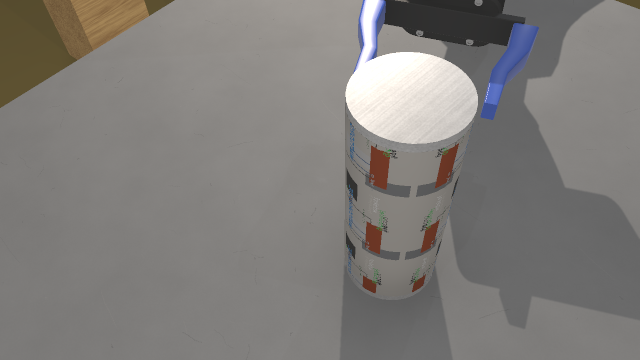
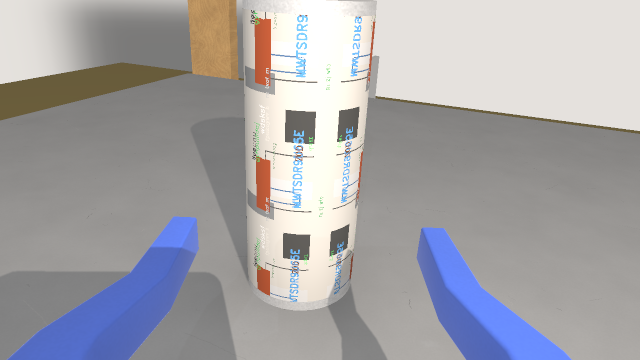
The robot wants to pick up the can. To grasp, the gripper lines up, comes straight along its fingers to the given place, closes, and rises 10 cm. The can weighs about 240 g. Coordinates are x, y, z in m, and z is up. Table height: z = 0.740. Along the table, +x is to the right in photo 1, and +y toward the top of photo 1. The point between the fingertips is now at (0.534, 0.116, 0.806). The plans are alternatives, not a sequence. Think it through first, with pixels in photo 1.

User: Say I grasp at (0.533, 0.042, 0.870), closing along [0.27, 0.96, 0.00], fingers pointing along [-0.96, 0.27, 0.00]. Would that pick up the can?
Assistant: Open fingertips: (447, 175) and (468, 55)
Their height above the table: 0.130 m
Way in: clear.
The fingers overlap it by 0.007 m from their tips.
They meet a corner or a slope.
That's too steep for friction to hold.
Answer: No.

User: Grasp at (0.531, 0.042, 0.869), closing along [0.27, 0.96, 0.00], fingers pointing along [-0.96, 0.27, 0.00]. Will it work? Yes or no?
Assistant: Open fingertips: (440, 177) and (463, 57)
Their height above the table: 0.129 m
Way in: clear.
The fingers overlap it by 0.009 m from their tips.
They meet a corner or a slope.
That's too steep for friction to hold.
Answer: No

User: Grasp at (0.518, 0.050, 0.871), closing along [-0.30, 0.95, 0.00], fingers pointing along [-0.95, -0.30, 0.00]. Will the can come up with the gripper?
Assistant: Open fingertips: (388, 45) and (457, 157)
Their height above the table: 0.131 m
Way in: clear.
The fingers overlap it by 0.022 m from their tips.
Width at the pads: 0.051 m
Once gripped, the pads press on it about 10° from head-on.
Weight: about 240 g
Center of mass: (398, 192)
The pads can hold that.
Answer: Yes.

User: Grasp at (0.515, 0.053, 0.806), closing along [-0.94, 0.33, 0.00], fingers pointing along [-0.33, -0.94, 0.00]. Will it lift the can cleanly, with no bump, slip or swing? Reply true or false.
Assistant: Open fingertips: (334, 168) and (467, 201)
Their height above the table: 0.066 m
Way in: clear.
The fingers overlap it by 0.021 m from their tips.
Width at the pads: 0.051 m
Once gripped, the pads press on it about 10° from head-on.
Weight: about 240 g
Center of mass: (398, 192)
The pads can hold that.
Answer: true

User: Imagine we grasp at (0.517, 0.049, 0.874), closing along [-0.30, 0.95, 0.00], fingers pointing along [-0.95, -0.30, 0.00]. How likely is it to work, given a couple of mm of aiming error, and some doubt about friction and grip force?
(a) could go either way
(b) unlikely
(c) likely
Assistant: Open fingertips: (385, 41) and (455, 153)
Their height above the table: 0.134 m
Way in: clear.
The fingers overlap it by 0.024 m from their tips.
Width at the pads: 0.051 m
Once gripped, the pads press on it about 5° from head-on.
Weight: about 240 g
Center of mass: (398, 192)
The pads can hold that.
Answer: c
